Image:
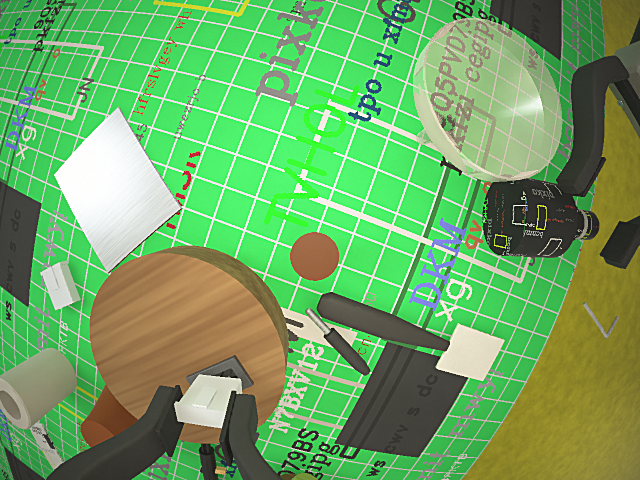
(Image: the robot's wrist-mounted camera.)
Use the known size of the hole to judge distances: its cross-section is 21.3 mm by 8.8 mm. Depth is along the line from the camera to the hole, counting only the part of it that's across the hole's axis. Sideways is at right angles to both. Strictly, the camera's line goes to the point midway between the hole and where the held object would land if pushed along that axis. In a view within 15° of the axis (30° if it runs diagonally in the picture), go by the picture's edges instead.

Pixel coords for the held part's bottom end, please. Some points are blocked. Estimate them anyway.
[220, 383]

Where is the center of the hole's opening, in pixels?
[218, 382]

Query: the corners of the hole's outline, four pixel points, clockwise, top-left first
[196, 382], [231, 367], [241, 382], [205, 396]

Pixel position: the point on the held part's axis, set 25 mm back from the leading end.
[202, 414]

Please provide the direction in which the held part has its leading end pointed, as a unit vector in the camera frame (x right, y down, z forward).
[0.05, -0.09, 0.99]

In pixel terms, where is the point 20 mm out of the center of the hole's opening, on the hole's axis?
[207, 405]

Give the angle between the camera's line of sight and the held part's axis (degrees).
36°

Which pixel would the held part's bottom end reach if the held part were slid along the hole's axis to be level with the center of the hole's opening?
[221, 380]

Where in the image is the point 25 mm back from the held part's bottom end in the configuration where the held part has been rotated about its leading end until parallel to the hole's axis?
[205, 414]

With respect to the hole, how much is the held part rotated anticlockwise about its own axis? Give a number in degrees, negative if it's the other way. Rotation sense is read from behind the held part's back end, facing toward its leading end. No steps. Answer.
-28

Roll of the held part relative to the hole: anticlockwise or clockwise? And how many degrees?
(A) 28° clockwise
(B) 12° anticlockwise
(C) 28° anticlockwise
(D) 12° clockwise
A

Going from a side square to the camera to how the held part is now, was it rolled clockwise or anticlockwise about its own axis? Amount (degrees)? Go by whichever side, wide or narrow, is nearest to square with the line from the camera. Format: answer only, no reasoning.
Anticlockwise, 30°

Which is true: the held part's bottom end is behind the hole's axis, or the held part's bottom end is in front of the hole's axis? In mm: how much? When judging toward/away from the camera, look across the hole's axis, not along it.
In front, 2.3 mm

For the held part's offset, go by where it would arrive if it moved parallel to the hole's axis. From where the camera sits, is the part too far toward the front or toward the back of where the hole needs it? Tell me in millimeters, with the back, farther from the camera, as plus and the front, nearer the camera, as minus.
-2.3 mm
